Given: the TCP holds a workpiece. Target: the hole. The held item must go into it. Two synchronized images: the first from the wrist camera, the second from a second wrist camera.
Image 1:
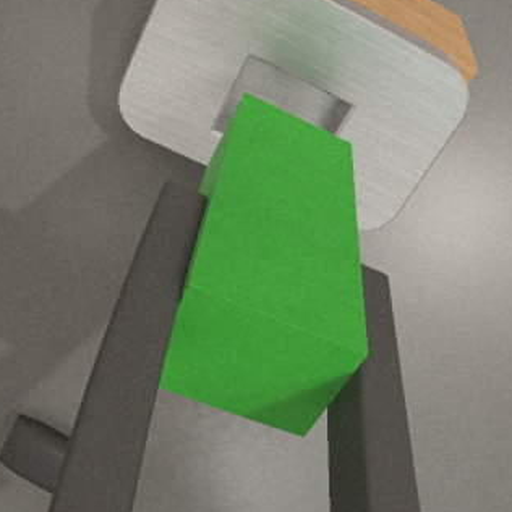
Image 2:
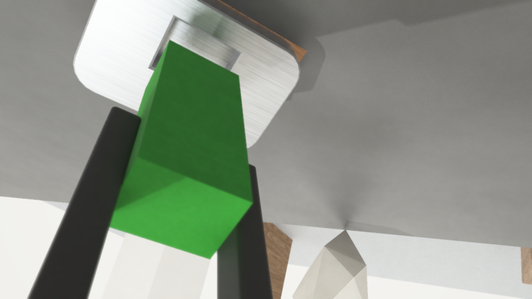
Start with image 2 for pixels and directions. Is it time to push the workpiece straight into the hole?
Yes. It's lined up and straight, so push it straight in.
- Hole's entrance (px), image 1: (281, 118)
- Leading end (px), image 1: (278, 154)
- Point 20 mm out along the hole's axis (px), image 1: (275, 156)
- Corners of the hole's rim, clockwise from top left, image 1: (250, 57), (352, 107), (310, 176), (213, 130)
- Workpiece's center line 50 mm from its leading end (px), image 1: (258, 305)
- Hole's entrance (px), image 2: (196, 60)
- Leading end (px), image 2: (192, 81)
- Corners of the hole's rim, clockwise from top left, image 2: (174, 18), (240, 54), (214, 98), (151, 67)
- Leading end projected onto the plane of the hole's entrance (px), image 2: (194, 60)
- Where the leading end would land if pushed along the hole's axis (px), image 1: (283, 119)
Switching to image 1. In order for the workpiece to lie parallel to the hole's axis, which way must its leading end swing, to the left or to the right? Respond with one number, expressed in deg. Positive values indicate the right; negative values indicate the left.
0
